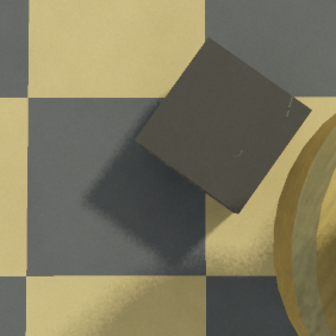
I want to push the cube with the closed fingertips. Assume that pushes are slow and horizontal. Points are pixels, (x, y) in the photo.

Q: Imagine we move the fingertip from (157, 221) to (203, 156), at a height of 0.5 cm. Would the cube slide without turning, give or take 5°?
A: Yes.
